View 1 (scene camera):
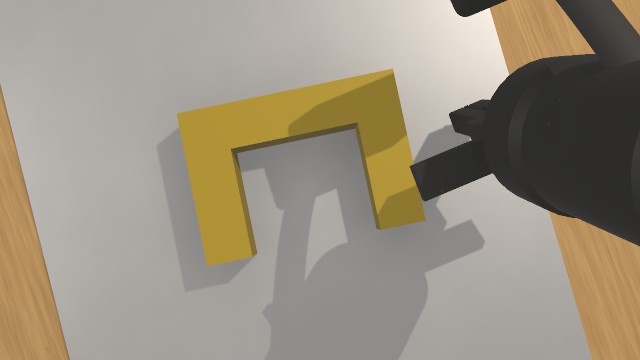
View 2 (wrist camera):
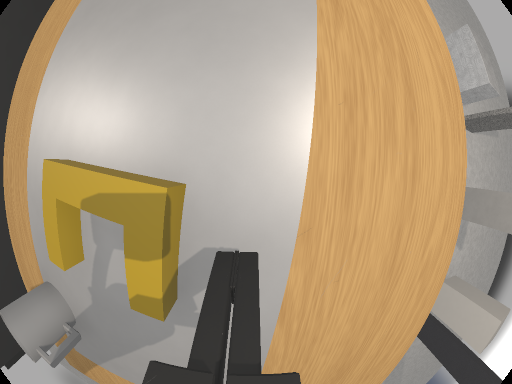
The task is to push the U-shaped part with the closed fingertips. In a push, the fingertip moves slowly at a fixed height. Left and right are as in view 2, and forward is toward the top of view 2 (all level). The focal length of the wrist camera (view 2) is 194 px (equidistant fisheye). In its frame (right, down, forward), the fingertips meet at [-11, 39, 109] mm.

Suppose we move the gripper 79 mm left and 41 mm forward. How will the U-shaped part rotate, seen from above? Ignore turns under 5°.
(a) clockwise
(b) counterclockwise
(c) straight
b
